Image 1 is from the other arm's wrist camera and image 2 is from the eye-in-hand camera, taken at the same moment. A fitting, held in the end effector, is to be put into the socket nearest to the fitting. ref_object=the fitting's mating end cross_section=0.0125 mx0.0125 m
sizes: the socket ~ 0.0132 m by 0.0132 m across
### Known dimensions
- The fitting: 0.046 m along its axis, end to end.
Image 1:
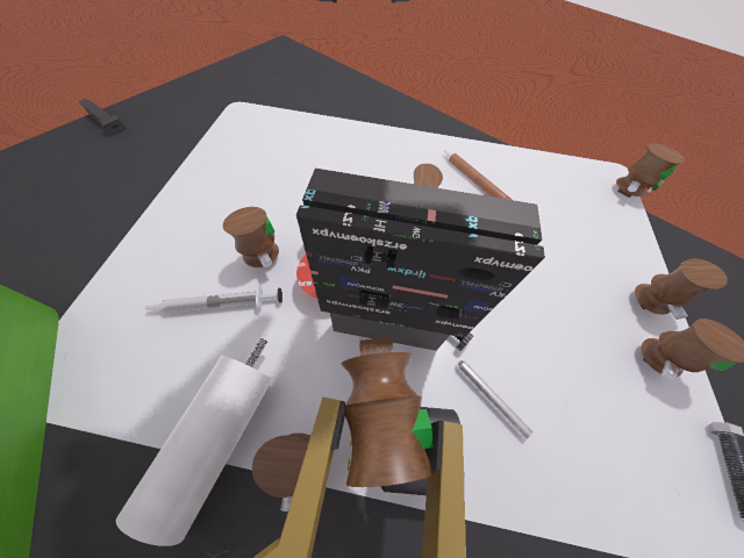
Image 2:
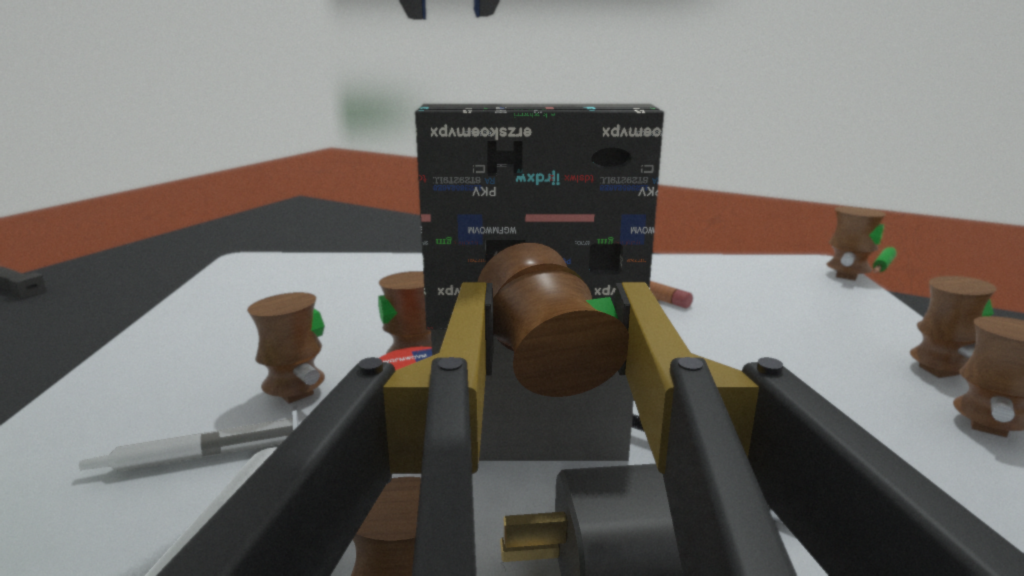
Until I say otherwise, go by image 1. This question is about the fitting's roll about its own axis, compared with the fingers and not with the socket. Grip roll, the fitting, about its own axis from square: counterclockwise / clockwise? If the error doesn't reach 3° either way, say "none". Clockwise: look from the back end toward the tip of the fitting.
none
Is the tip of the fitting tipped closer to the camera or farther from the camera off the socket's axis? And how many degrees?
Closer, 4°
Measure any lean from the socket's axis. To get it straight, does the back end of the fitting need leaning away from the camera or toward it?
Toward the camera
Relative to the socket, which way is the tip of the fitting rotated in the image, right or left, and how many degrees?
Left, 17 degrees
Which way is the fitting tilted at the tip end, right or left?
Left
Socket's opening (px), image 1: (374, 299)
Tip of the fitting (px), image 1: (374, 342)
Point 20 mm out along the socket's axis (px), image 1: (366, 342)
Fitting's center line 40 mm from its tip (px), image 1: (388, 457)
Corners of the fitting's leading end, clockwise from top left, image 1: (360, 340), (390, 337), (387, 344), (359, 347)
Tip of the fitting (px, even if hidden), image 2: (516, 277)
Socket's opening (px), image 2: (505, 259)
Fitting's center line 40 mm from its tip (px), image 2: (564, 342)
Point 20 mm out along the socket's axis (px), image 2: (504, 281)
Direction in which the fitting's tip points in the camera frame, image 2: [-0.29, -0.42, 0.86]
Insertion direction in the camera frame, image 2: [0.00, -0.37, 0.93]
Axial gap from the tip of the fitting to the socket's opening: 19.5 mm
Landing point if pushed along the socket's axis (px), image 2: (516, 256)
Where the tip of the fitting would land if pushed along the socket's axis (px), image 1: (382, 299)
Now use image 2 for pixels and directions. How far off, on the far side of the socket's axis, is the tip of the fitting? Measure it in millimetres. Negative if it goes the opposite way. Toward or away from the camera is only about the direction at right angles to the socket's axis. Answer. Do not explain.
-1.1
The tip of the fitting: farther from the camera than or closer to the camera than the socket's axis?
Closer
